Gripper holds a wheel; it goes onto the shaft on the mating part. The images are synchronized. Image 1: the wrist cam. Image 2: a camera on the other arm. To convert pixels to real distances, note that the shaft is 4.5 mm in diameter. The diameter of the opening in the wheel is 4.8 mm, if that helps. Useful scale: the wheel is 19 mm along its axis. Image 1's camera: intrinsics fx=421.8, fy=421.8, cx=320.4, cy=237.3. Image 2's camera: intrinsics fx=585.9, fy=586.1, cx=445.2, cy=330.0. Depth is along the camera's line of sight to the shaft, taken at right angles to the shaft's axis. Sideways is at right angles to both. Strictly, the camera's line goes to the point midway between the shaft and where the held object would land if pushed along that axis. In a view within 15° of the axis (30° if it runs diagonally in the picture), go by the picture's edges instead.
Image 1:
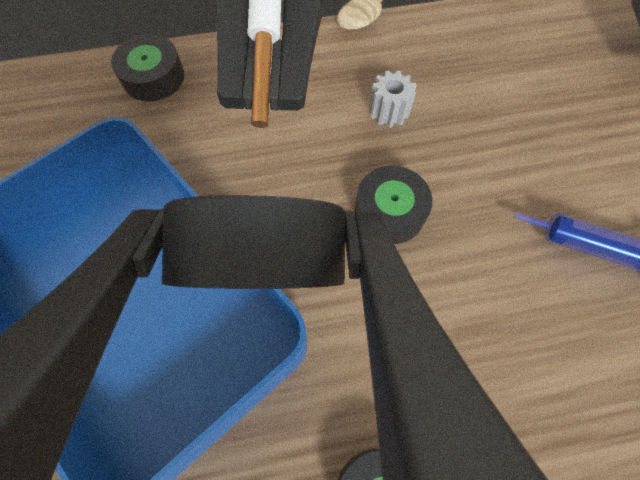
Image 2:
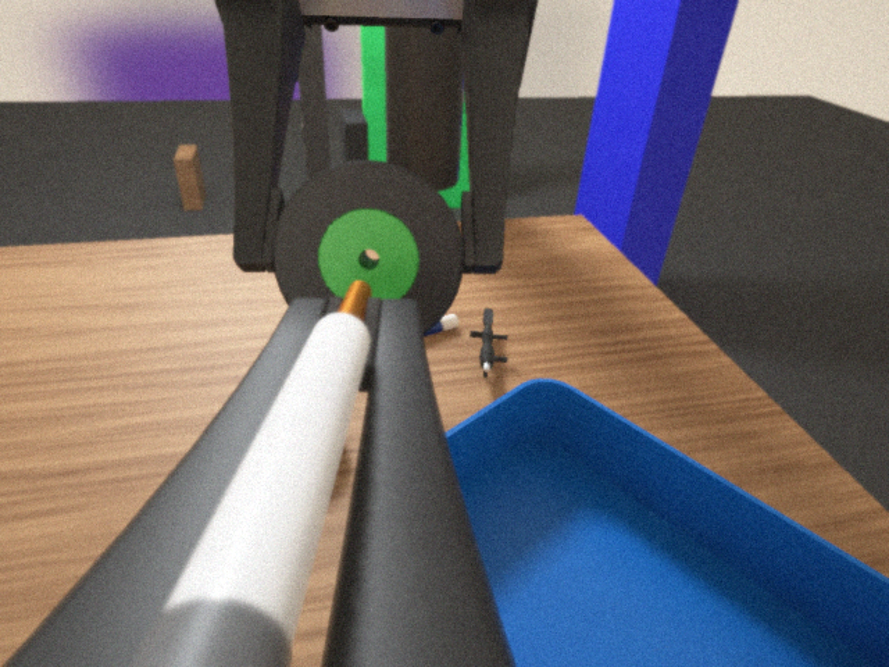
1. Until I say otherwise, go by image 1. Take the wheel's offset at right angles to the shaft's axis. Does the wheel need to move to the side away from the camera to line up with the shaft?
Yes

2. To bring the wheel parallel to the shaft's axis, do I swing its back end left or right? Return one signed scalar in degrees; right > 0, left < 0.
-1.6

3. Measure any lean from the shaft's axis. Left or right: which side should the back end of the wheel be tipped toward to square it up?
Left

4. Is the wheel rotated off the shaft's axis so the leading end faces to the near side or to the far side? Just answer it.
Near side
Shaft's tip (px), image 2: (360, 291)
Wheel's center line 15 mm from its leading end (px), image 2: (373, 251)
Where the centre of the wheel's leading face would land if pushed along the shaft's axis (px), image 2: (357, 287)
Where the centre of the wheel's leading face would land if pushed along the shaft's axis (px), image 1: (261, 122)
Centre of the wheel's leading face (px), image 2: (368, 259)
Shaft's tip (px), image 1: (259, 124)
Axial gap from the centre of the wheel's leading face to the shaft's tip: 23 mm
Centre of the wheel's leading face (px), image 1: (257, 207)
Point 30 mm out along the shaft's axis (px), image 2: (373, 256)

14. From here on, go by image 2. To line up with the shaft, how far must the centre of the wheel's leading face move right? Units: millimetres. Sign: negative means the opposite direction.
1
